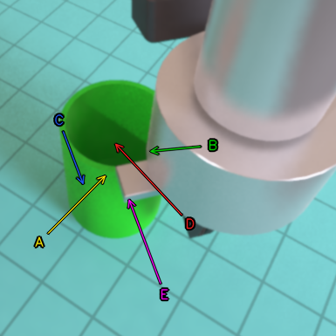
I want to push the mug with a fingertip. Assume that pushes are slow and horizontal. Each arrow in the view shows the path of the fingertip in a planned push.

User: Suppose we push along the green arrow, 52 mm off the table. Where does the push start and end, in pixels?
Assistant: From (200, 146) to (150, 151)

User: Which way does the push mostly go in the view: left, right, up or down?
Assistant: left

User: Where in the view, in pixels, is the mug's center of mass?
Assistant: (123, 162)

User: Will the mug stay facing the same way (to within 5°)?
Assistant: Yes.
